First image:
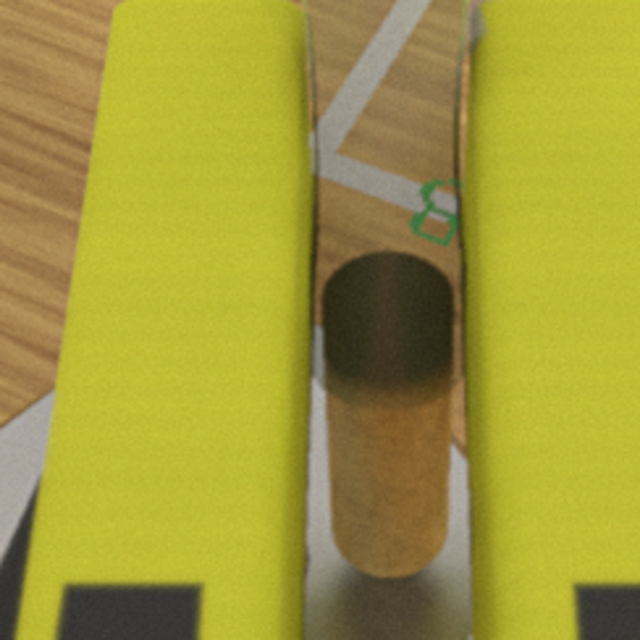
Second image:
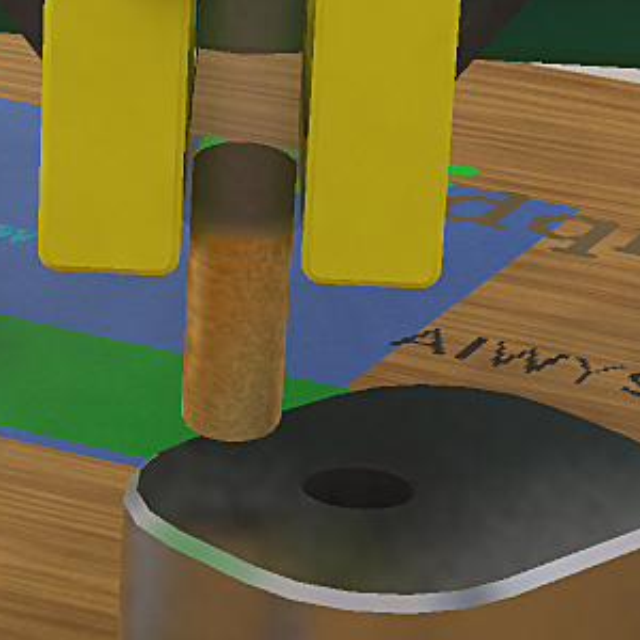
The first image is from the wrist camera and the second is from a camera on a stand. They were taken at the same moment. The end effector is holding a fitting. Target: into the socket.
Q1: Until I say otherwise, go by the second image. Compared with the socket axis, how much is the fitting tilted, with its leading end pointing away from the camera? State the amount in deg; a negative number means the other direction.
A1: +8

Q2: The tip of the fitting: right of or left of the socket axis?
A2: left

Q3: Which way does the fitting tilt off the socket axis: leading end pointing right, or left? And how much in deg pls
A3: 1 degree left
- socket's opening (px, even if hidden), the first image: (238, 561)
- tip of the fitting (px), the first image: (389, 528)
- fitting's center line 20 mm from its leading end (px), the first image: (387, 269)
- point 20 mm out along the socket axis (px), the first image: (211, 366)
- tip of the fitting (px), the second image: (231, 417)
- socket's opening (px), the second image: (358, 485)
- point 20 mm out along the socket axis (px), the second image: (377, 189)
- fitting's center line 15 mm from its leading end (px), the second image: (242, 206)
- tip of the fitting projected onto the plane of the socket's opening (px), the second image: (228, 478)
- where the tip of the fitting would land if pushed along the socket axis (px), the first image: (389, 564)

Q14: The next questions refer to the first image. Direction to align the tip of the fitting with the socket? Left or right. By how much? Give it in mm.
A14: 8.3 mm left

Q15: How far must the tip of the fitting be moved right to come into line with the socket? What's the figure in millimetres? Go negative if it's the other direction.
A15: -8.3
